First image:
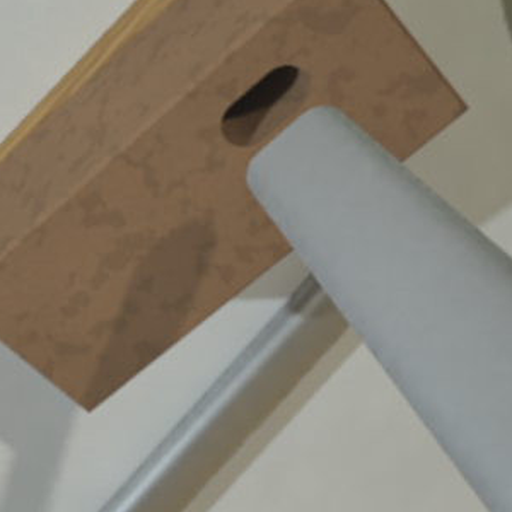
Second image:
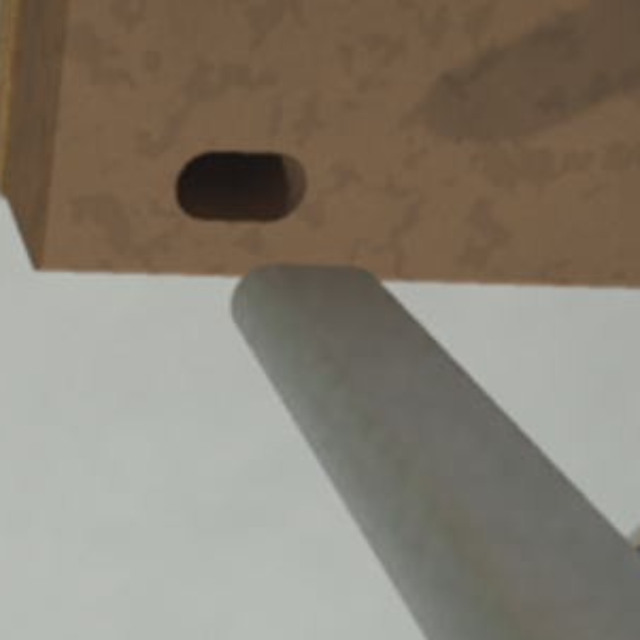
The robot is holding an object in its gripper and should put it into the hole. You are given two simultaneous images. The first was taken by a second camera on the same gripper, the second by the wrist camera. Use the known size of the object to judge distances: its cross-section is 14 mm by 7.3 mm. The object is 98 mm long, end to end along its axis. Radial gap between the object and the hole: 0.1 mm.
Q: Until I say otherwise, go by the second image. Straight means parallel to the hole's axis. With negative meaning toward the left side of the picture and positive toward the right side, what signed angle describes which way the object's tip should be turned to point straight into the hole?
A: -2.4°

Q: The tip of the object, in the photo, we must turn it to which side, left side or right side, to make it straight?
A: left

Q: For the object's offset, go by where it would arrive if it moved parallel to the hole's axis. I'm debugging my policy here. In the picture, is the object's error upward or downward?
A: Downward

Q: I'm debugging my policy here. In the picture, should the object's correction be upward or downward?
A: Upward
